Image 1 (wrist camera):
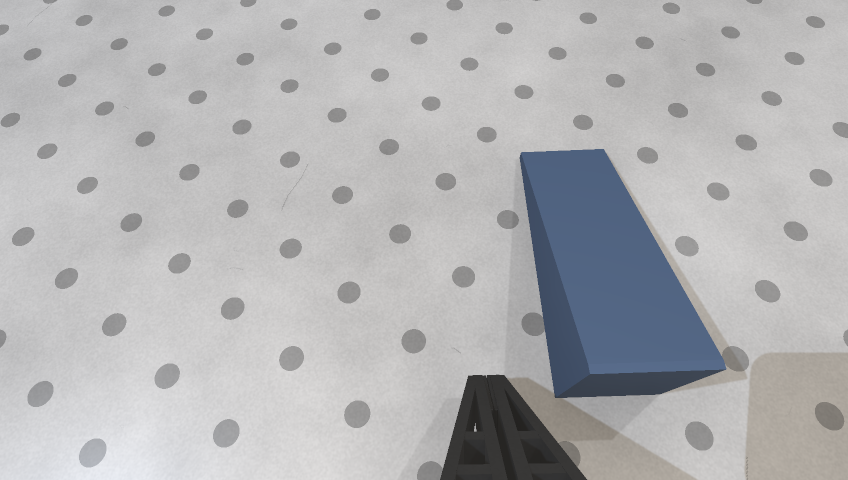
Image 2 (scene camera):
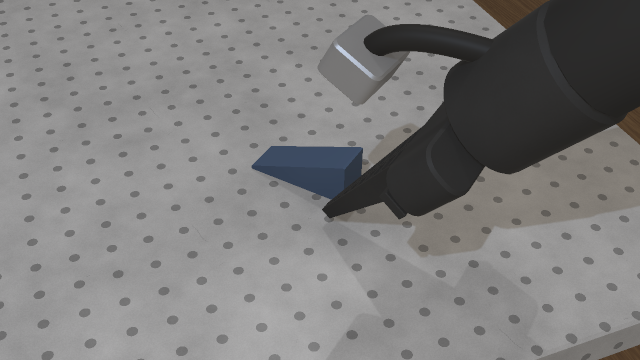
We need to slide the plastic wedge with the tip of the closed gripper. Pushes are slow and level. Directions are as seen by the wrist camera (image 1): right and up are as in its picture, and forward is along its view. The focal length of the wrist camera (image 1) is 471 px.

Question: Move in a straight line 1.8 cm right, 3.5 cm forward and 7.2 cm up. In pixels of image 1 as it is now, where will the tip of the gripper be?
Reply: (526, 134)

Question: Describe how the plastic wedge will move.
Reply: It slides along with almost no turn.
